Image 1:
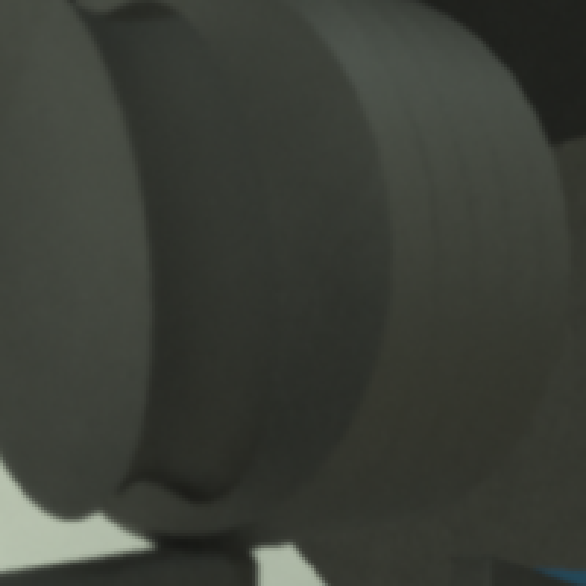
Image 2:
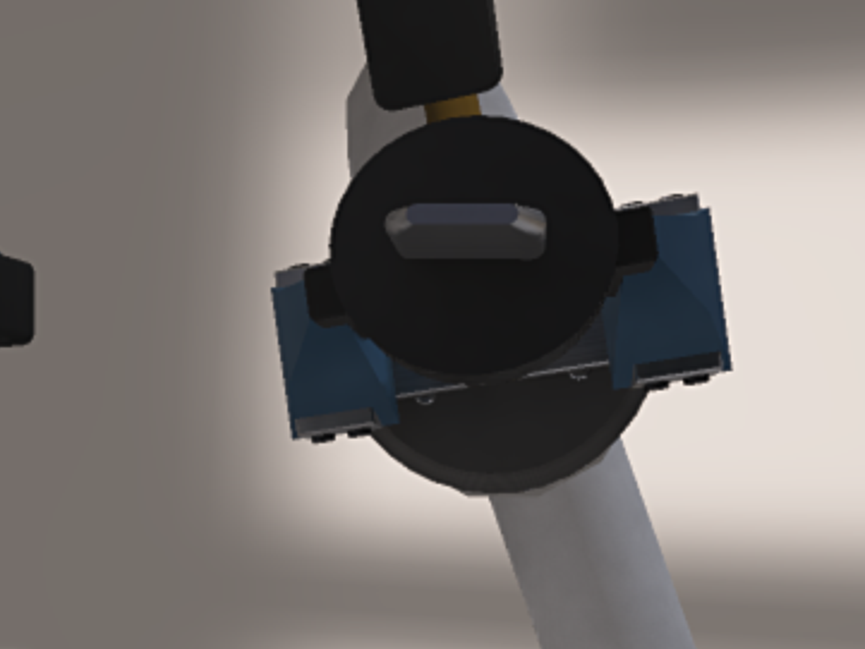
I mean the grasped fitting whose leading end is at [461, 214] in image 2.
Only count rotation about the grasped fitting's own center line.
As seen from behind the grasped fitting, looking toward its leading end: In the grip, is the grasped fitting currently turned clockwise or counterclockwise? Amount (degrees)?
Counterclockwise, 11°
